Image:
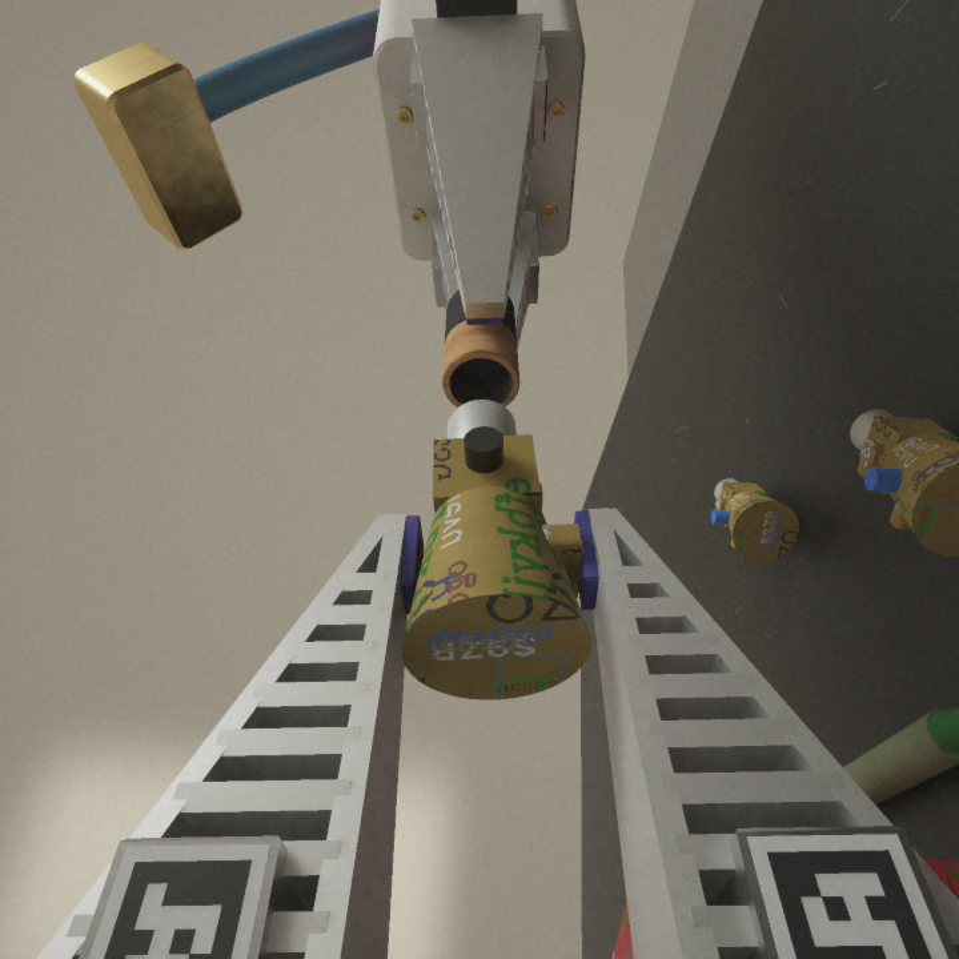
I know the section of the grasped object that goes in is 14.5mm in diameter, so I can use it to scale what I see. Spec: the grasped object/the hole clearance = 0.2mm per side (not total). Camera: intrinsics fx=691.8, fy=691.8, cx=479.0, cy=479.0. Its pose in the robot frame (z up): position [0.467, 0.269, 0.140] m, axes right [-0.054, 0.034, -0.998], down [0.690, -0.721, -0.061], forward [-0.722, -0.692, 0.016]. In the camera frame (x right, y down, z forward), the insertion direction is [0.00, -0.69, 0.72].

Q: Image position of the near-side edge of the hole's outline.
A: [480, 357]
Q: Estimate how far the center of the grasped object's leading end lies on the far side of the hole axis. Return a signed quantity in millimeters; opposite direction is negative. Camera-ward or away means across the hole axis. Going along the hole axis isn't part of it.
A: -3
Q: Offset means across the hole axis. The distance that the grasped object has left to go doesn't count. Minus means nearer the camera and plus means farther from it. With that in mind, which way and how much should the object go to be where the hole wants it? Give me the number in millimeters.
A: +3 mm
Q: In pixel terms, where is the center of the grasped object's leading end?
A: [481, 425]
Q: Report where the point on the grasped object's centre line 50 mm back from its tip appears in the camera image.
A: [494, 624]
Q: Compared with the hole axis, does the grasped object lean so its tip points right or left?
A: Left
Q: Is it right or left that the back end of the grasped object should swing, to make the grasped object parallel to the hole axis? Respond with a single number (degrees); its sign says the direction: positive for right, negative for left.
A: -2
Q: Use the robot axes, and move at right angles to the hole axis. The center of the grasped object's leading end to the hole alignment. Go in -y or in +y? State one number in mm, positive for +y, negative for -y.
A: -3
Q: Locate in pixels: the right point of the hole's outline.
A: [512, 384]
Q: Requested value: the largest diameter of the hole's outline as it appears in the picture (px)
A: 63 px
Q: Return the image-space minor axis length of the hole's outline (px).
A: 51 px
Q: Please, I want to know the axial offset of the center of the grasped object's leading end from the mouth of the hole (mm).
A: 18 mm
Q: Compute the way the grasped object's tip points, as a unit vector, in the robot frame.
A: [-1.00, 0.00, 0.10]
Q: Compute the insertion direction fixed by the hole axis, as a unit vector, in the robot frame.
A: [-1.00, 0.00, 0.06]
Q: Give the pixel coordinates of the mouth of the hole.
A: [481, 384]
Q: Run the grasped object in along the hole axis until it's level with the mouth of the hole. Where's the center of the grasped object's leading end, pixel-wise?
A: [480, 375]
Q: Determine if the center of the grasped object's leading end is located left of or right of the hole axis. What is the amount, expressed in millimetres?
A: 0 mm
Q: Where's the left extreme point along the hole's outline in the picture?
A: [449, 384]
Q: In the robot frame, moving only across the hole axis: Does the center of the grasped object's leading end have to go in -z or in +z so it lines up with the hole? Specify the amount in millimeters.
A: 0 mm
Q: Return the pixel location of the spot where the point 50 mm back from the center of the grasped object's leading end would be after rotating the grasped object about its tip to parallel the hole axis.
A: [482, 624]
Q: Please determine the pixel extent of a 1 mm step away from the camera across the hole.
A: 3.5
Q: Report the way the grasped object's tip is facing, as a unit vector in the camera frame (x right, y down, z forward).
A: [-0.04, -0.69, 0.72]
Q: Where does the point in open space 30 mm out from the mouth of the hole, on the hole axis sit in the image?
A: [481, 472]
